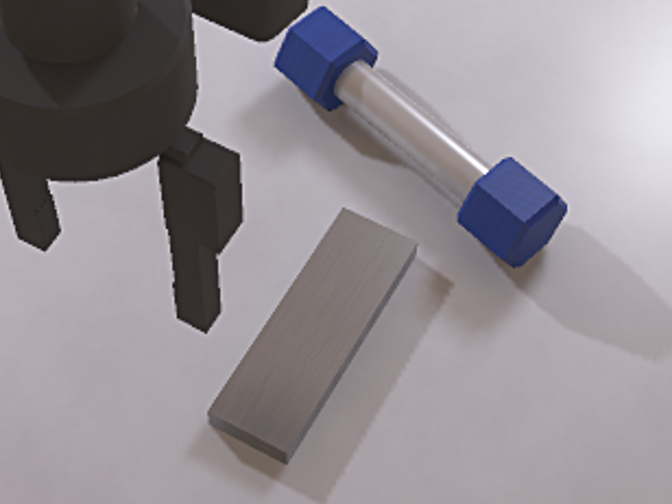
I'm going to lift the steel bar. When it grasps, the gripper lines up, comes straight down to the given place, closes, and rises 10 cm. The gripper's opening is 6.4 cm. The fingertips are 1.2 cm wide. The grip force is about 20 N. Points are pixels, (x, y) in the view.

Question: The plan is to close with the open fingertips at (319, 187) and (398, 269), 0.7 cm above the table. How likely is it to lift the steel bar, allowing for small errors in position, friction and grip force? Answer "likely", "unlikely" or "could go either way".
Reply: unlikely
